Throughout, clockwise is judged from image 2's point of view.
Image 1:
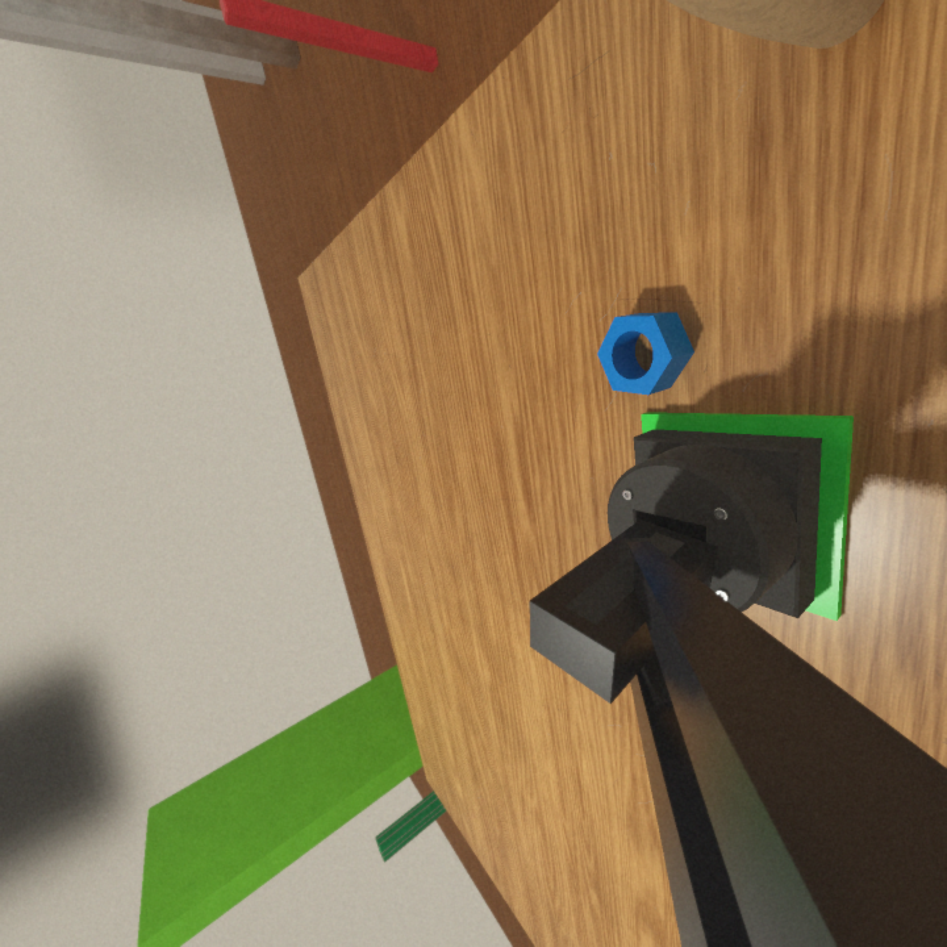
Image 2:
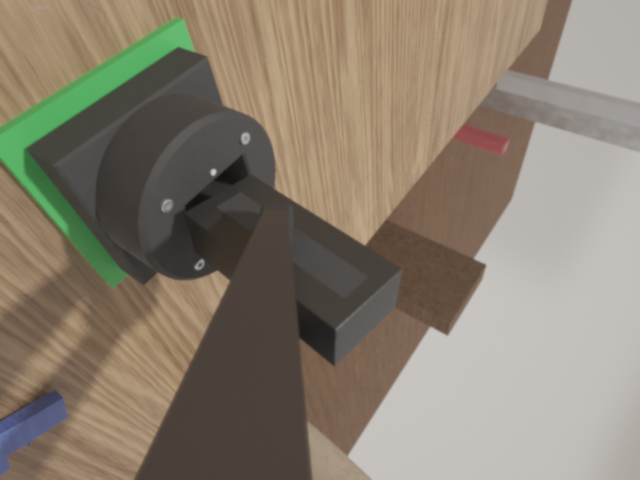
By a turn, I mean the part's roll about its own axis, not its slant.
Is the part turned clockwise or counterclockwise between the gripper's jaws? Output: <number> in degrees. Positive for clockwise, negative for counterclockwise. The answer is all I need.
0
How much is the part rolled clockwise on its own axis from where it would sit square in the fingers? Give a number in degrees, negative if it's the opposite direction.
0
